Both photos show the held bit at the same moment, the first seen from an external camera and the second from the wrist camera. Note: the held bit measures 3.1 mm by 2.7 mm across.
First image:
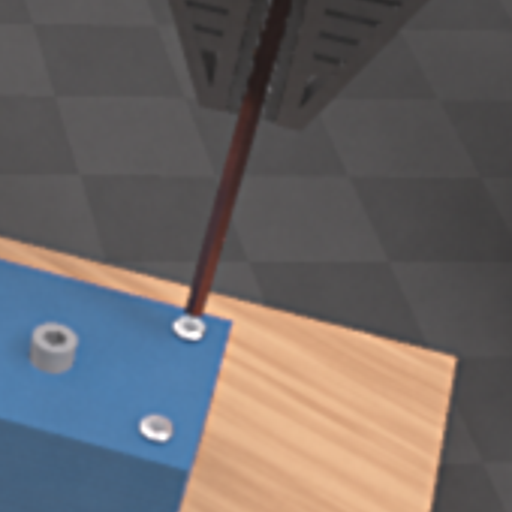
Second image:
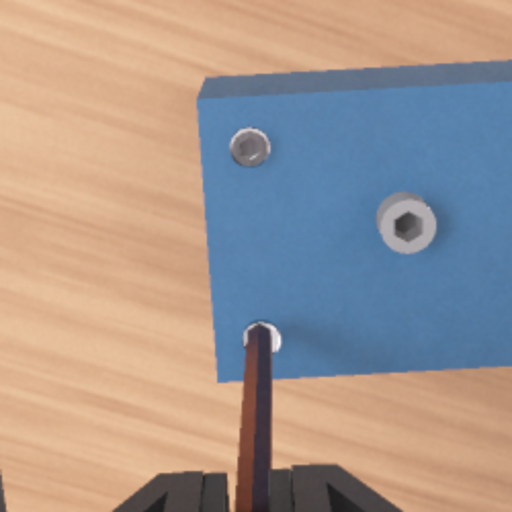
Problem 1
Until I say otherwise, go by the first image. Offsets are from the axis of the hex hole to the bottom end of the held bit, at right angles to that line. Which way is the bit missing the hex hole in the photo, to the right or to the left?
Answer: It's missing it to the right.
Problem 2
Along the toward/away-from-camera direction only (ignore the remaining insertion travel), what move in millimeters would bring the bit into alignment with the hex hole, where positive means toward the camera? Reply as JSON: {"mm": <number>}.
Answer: {"mm": 10}
